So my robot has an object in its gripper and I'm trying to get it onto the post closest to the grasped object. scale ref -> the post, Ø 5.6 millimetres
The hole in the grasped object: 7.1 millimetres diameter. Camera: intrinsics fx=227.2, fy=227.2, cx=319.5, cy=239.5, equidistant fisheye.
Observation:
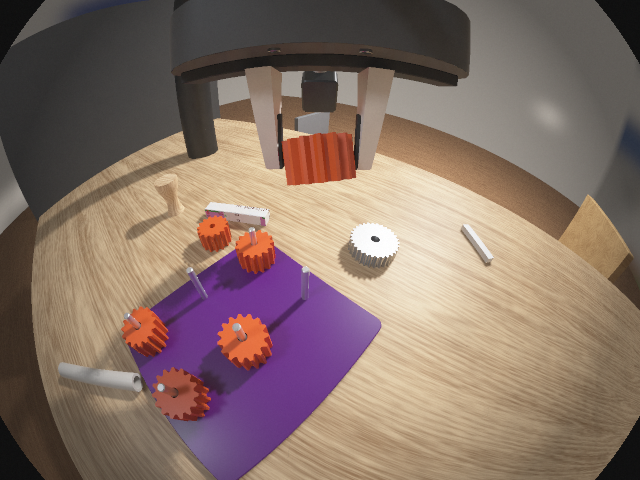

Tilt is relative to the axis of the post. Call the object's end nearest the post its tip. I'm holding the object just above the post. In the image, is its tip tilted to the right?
Yes
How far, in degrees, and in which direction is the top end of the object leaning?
9.8° to the left
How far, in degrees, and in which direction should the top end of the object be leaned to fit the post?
9.8° to the right
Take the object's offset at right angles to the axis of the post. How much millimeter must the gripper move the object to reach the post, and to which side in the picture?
6.8 mm to the left
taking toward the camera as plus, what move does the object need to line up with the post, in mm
+2.5 mm
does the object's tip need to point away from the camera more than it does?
yes
